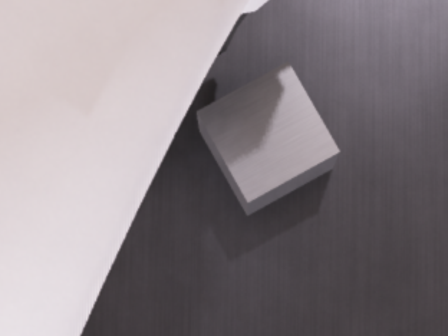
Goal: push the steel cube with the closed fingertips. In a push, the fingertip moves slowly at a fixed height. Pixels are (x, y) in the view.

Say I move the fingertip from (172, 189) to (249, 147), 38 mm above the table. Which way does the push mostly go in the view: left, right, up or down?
right

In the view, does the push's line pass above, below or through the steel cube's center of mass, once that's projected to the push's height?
Through it

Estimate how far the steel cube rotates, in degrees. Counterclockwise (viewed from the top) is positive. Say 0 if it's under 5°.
0
